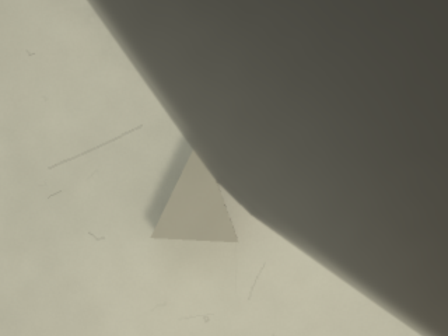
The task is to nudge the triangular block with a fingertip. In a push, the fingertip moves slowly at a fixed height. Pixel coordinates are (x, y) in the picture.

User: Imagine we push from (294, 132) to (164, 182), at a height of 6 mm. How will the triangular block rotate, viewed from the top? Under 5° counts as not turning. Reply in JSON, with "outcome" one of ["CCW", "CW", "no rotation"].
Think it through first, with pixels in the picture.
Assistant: In the picture, it goes mostly left.
The center of mass is at (197, 205).
The push's line passes above the center of mass.
Pushing left, above the center of mass, turns it counterclockwise.
Answer: {"outcome": "CCW"}
